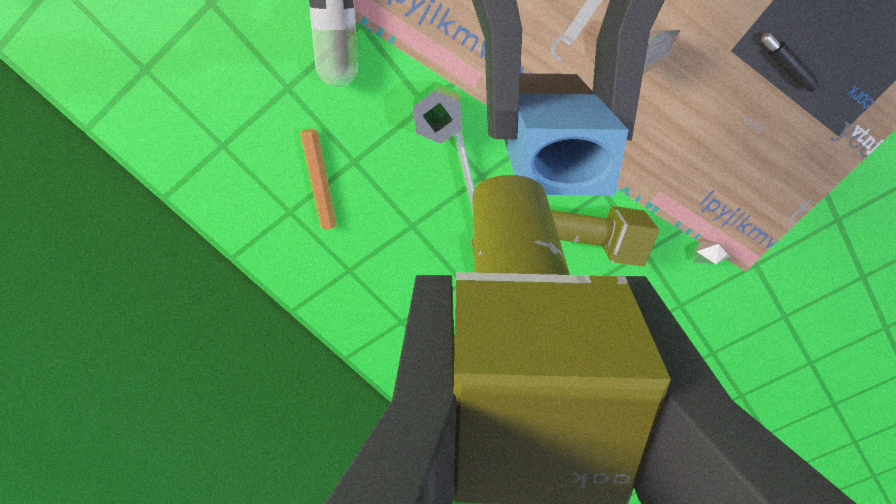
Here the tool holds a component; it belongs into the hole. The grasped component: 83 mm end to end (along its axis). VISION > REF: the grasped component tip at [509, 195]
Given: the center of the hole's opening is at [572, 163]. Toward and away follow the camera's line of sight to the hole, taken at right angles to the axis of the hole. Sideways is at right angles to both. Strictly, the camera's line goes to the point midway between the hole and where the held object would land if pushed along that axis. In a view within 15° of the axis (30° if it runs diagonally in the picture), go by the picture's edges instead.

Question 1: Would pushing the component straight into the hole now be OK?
Not yet. Swing the component's tail end 2° right, pivoting on its tip. Move the component 19 mm right and 1 mm towards the camera. Then slide it straight in.

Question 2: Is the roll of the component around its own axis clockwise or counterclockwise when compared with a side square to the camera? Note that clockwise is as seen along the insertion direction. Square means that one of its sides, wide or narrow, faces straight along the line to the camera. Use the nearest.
clockwise

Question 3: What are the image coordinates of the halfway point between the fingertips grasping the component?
[526, 323]

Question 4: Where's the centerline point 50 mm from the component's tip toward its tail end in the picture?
[527, 309]

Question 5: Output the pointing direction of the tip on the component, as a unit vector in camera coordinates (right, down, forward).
[0.02, -0.54, 0.84]

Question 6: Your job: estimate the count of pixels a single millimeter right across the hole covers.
3.8

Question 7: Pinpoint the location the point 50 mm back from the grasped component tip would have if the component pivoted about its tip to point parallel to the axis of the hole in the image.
[536, 305]

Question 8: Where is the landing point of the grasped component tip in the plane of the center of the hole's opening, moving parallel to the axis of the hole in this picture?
[508, 193]
